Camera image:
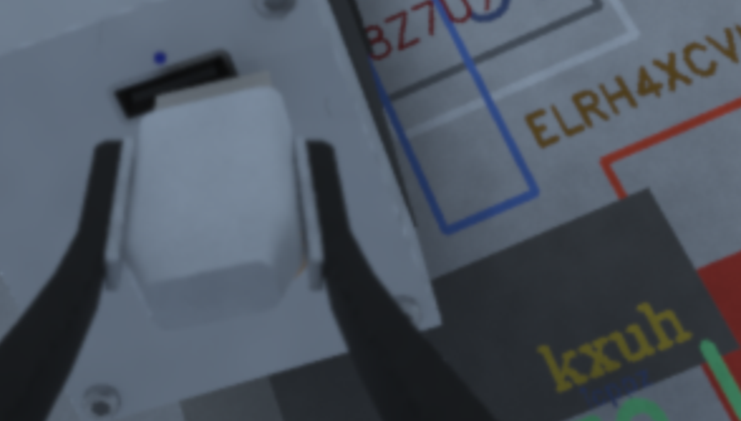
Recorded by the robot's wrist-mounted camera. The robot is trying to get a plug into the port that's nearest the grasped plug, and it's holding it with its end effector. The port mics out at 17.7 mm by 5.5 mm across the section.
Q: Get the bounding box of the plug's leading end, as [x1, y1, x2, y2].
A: [156, 69, 276, 121]

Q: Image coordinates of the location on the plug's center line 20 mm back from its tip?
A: [214, 185]

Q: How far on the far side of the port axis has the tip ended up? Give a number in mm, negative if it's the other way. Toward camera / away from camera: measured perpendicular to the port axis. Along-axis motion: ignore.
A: -0.9

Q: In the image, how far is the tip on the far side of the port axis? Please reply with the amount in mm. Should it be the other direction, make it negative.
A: -0.9

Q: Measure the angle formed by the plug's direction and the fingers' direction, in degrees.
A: 2

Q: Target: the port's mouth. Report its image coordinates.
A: [173, 87]

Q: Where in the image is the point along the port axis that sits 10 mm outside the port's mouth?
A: [170, 126]

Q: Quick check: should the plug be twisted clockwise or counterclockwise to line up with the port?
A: counterclockwise

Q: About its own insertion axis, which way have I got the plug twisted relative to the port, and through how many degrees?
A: Clockwise, through 5 degrees.

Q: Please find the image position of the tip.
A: [216, 95]

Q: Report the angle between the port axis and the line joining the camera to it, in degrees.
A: 32

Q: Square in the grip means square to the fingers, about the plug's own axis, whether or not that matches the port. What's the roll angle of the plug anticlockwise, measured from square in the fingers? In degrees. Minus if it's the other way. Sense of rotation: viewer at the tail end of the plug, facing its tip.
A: 16

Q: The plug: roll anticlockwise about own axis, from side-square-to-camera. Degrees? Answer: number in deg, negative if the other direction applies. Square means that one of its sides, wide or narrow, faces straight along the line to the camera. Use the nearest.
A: 16

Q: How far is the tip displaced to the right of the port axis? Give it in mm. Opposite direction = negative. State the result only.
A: 6.4

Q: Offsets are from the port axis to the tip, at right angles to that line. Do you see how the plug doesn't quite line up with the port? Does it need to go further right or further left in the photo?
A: It needs to go further left.

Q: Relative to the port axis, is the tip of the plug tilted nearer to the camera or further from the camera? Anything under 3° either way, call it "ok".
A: ok

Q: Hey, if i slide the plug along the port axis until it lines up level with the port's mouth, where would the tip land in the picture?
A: [216, 84]
